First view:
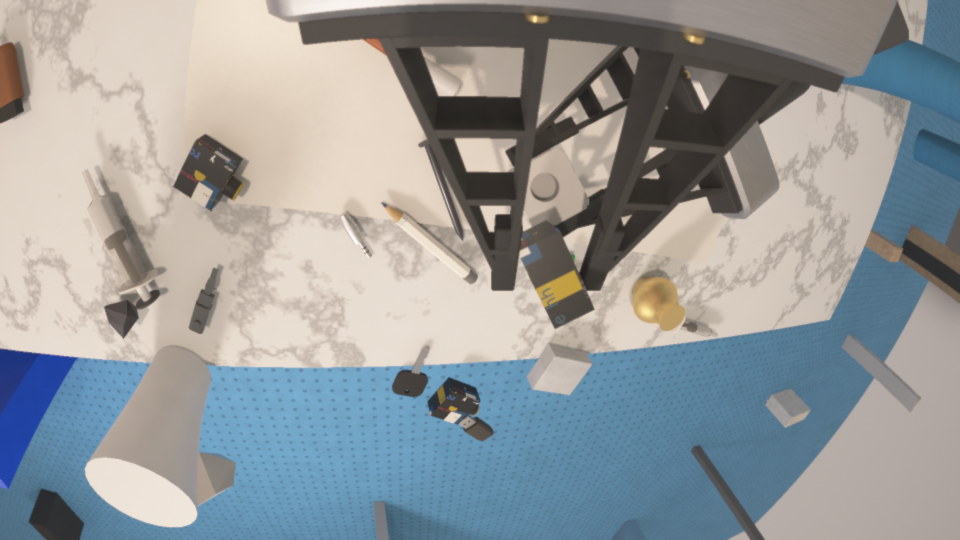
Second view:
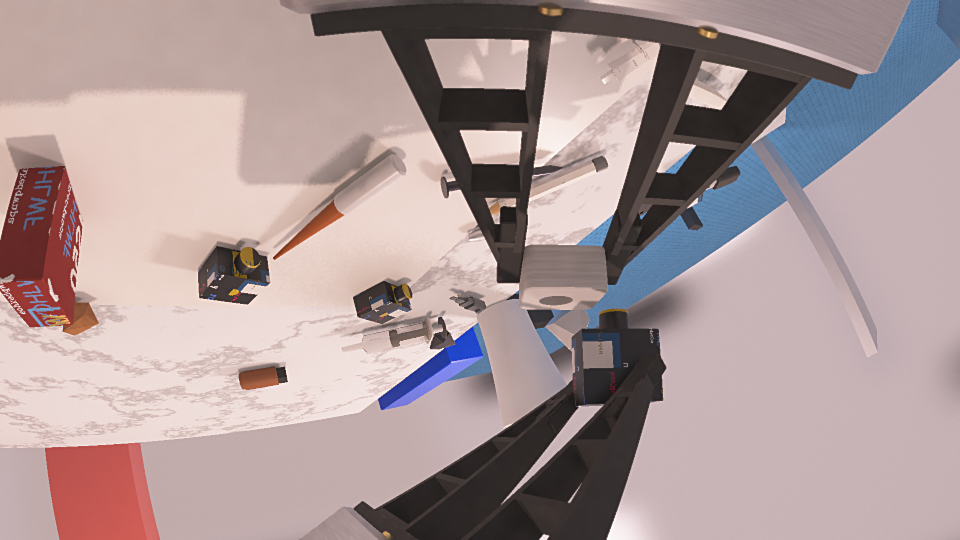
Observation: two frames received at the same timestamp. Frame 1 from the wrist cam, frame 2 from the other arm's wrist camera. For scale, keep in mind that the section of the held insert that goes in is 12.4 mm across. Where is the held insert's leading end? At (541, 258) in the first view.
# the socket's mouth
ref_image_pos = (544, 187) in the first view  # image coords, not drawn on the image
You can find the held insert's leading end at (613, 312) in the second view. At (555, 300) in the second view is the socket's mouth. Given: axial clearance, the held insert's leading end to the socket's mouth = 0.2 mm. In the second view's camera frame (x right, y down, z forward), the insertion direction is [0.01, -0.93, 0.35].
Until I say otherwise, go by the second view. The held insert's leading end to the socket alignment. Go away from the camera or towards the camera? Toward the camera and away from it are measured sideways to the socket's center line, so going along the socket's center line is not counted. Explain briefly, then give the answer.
Leading end at (613, 312), socket at (555, 300)
Gap along the axis ≈ 0.2 mm
Pushed straight in, it lands at (613, 311)
Its miss has a component of 14.5 px away from the camera
Scale that way ≈ 0.66 px/mm
Offset = 14.5 / 0.66 = 22.0 mm
Answer: Towards

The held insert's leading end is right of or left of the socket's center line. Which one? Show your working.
Leading end at (613, 312), socket at (555, 300)
Gap along the axis ≈ 0.2 mm
Pushed straight in, it lands at (613, 311)
Its miss has a component of 56.3 px right
Scale that way ≈ 2.53 px/mm
Offset = 56.3 / 2.53 = 22.3 mm
Answer: Right
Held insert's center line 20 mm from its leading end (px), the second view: (615, 359)
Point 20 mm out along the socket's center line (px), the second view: (557, 354)
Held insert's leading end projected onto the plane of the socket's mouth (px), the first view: (541, 258)

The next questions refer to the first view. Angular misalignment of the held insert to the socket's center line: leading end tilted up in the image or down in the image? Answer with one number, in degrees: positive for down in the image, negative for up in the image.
0

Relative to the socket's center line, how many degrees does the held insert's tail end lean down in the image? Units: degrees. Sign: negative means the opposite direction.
0
